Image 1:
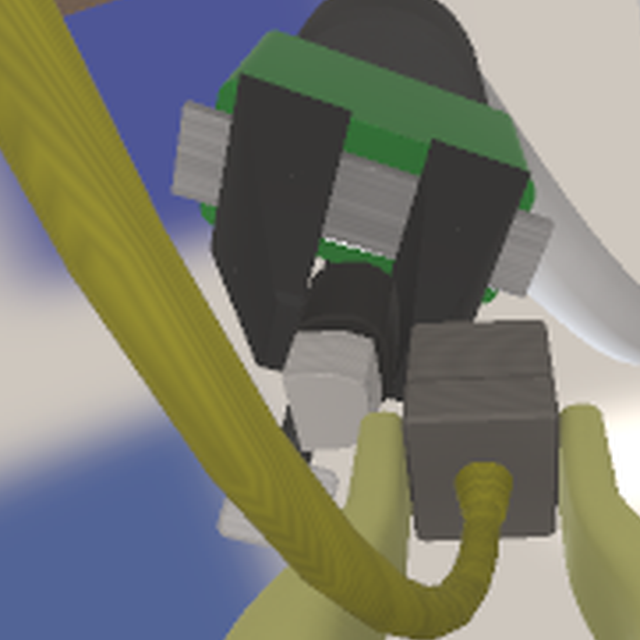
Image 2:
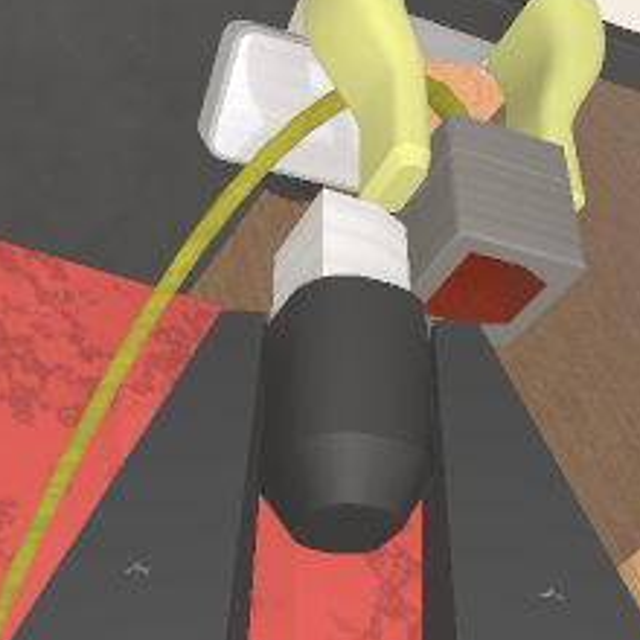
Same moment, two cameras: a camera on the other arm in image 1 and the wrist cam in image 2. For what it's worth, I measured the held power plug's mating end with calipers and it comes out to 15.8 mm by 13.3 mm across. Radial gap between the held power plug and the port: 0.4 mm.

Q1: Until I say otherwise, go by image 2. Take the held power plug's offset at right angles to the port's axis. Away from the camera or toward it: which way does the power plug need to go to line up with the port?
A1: away
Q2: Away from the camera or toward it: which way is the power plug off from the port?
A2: toward
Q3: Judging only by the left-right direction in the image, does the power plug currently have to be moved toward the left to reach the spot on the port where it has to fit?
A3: No
